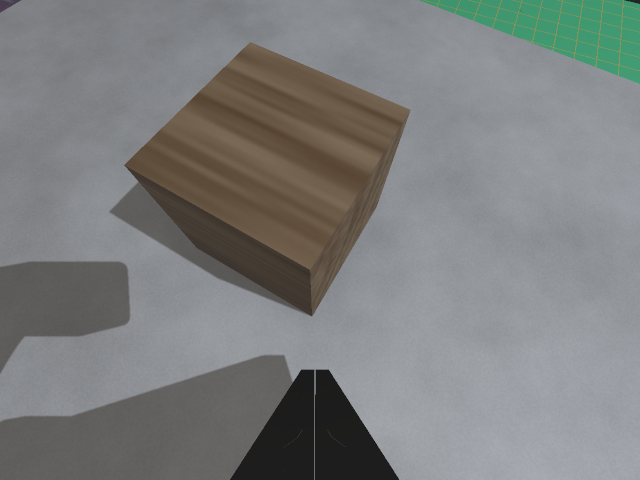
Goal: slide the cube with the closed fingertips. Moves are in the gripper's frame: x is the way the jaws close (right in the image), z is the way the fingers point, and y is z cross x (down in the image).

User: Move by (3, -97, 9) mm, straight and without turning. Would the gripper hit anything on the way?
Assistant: Yes

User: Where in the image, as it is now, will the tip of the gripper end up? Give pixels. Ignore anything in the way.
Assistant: (325, 74)

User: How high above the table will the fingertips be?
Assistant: 67 mm

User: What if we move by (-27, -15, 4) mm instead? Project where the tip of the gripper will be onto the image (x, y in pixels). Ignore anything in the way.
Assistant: (232, 336)
